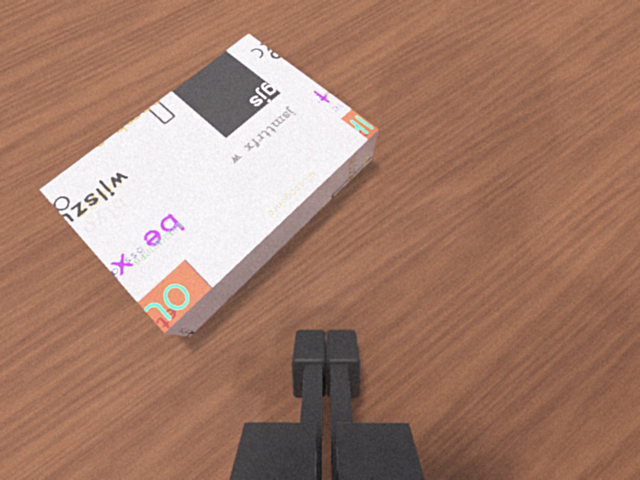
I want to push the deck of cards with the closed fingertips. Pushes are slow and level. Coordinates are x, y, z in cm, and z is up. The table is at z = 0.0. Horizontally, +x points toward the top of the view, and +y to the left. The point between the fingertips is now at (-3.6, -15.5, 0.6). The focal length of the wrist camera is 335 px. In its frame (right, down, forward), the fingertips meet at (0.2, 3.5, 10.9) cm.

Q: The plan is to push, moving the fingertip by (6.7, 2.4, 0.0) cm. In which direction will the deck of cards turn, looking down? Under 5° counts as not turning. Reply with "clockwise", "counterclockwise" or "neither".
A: counterclockwise
